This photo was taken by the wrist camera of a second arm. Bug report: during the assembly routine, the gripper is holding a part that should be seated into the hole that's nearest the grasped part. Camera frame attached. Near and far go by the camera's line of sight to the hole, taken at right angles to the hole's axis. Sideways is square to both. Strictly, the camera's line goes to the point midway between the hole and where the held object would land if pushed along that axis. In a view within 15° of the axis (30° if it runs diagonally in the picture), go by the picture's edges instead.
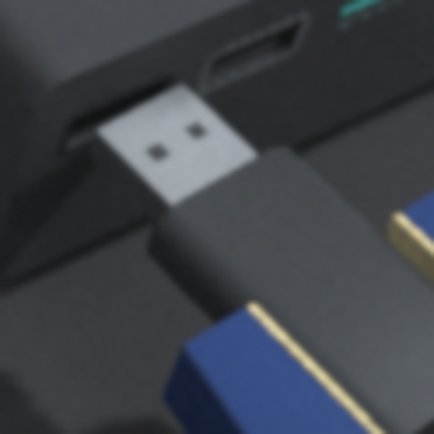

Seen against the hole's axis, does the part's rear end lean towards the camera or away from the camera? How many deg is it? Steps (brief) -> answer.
If it were straight, the part would be seen about 65° from end-on
It's seen about 67° from end-on
Its rear end leans 67 - 65 = 2° away from the camera, so its leading end points towards the camera
Final answer: Away, 2°
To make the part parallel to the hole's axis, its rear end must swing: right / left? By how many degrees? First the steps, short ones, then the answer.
Leading end at (134,118)
30 mm back along its center line: (345,325)
If it were straight, that would be at (328,335)
The difference has a component of 18.7 px right
At about 10.67 px/mm, that's 18.7 / 10.67 = 1.8 mm
Its rear end leans asin(1.8 / 30) = 3° that way, so its leading end points left
Final answer: Left, 3°
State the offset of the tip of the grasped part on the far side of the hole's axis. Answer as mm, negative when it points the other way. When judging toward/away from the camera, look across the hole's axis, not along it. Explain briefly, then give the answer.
Leading end at (134,118), hole at (116,114)
Gap along the axis ≈ 2.6 mm
Pushed straight in, it lands at (119,101)
Its miss has a component of 8.1 px towards the camera
Scale that way ≈ 4.19 px/mm
Offset = 8.1 / 4.19 = 1.9 mm
Final answer: -1.9
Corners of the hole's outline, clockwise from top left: (73,120), (168,79), (157,109), (64,150)
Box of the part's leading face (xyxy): [86, 81, 182, 156]
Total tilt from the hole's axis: 4°
